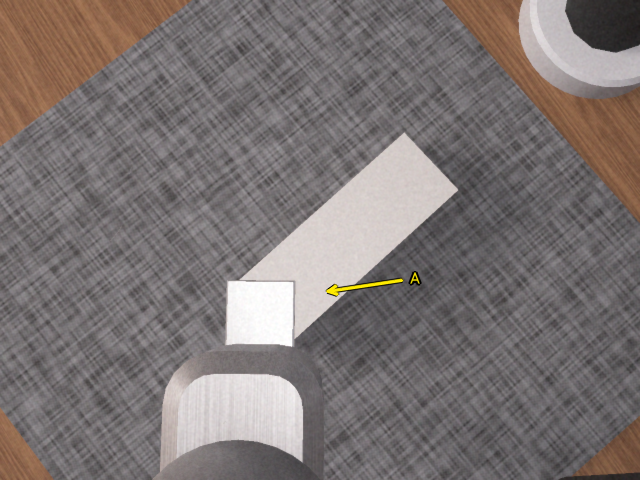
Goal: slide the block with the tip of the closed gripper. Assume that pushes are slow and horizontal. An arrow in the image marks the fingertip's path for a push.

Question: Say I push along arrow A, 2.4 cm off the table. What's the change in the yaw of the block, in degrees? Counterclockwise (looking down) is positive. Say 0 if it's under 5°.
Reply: -14

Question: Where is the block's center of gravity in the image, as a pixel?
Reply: (342, 242)
